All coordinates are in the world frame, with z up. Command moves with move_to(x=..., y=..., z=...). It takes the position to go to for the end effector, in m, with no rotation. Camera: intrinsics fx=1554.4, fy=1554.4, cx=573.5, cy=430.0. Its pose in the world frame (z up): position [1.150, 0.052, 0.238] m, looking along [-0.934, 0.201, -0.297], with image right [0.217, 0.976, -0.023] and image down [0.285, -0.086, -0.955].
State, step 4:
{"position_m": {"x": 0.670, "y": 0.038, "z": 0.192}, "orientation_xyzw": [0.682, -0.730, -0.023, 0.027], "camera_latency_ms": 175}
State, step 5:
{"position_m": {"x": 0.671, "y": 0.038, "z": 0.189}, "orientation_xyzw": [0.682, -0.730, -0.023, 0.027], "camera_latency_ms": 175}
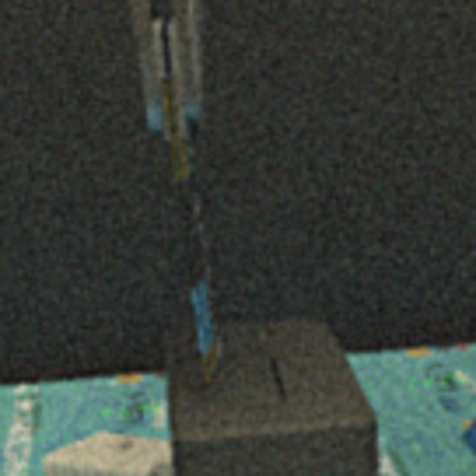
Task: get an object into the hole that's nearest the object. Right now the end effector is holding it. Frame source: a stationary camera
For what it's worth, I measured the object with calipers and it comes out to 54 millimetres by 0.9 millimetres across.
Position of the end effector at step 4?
{"x": 0.670, "y": 0.038, "z": 0.192}
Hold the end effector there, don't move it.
move_to(x=0.671, y=0.038, z=0.189)
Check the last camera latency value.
175 ms
